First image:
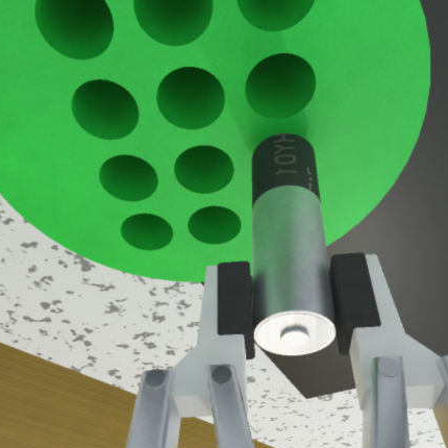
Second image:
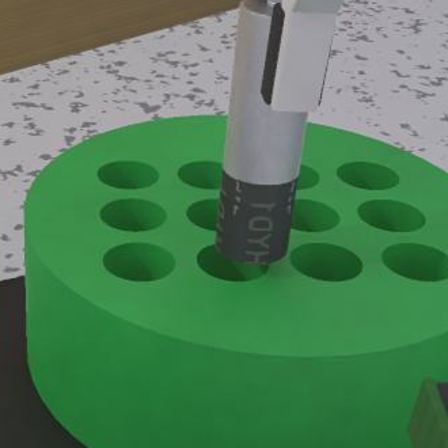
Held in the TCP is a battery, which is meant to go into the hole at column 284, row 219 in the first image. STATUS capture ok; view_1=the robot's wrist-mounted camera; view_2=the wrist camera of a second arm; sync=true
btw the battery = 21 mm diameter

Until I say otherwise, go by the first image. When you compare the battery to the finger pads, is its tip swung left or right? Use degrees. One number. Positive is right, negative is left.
2

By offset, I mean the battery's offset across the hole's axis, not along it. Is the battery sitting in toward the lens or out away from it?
in

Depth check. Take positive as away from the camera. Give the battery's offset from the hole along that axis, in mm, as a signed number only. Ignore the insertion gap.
-32.4

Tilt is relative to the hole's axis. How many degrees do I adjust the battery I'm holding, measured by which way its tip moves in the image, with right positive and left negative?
-2°
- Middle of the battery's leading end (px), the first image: [283, 159]
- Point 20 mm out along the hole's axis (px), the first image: [288, 257]
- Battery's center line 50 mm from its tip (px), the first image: [290, 274]
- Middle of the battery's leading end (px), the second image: [250, 247]
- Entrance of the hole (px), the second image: [139, 261]
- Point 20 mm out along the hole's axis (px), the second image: [142, 201]
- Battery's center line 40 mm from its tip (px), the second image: [267, 117]
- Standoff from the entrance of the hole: 4.9 mm
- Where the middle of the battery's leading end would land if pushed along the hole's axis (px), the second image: [249, 261]
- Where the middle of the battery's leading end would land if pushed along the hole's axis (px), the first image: [281, 150]

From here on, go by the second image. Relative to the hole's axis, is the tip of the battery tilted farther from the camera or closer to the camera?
Closer
